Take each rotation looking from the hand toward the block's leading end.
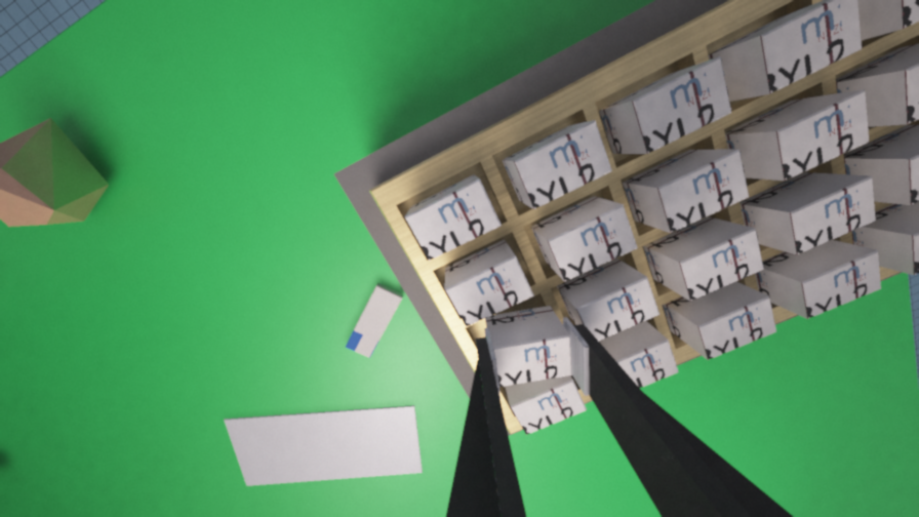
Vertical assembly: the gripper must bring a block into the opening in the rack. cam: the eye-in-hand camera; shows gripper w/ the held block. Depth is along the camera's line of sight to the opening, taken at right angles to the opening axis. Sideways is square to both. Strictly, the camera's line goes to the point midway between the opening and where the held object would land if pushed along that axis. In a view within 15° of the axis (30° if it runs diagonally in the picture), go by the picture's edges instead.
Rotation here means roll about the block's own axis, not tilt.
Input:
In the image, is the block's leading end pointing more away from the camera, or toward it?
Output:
Away
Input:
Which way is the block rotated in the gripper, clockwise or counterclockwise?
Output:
Counterclockwise
